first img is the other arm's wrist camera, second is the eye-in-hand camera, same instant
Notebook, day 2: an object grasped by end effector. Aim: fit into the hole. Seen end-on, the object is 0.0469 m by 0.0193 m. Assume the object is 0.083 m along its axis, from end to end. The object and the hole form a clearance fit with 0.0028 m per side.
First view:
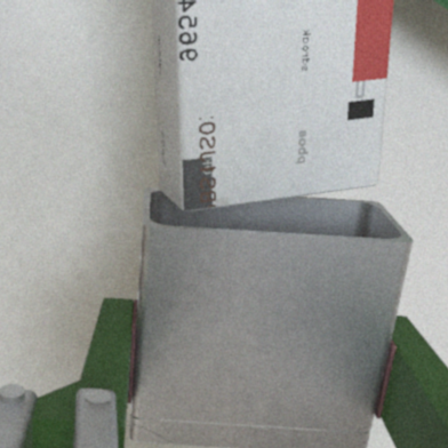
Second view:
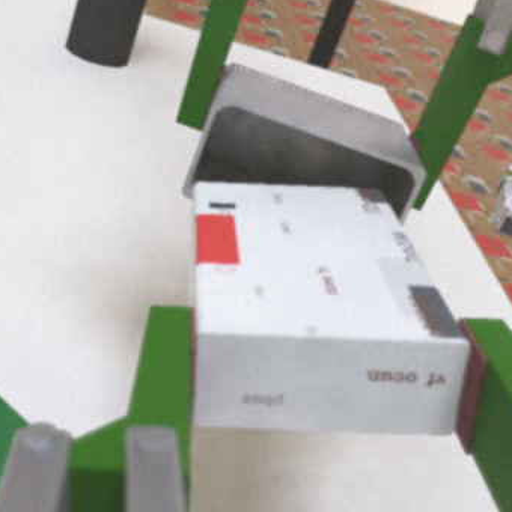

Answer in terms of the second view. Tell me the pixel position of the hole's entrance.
(301, 183)
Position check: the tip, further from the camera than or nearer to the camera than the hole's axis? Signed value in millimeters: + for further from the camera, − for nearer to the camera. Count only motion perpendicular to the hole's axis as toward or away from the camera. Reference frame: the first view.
10.0
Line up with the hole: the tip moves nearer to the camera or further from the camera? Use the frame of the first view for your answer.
nearer
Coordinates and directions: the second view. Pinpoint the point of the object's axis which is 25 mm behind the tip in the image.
(294, 259)
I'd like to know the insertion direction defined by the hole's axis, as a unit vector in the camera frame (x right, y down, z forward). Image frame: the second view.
[0.13, -0.37, 0.92]
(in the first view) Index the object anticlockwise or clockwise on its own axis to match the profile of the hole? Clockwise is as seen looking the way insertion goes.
clockwise
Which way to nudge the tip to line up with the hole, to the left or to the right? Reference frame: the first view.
right
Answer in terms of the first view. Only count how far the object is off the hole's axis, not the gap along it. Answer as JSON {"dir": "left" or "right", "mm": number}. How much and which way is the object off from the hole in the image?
{"dir": "left", "mm": 1.3}
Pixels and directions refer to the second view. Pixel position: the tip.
(285, 221)
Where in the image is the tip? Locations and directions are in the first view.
(267, 187)
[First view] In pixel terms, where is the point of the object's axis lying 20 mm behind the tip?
(268, 99)
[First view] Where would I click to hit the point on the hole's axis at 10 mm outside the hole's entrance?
(275, 168)
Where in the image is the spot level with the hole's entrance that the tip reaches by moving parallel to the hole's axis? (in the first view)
(265, 199)
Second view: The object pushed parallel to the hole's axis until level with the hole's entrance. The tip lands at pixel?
(285, 218)
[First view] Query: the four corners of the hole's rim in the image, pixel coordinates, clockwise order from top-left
(150, 189), (374, 202), (407, 240), (149, 224)
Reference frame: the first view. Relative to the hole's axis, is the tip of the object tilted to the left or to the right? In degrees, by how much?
right, 6°
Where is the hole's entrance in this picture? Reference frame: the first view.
(269, 212)
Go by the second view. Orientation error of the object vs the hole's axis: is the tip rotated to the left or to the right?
left
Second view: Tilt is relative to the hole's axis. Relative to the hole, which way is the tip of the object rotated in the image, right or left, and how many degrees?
Left, 6 degrees
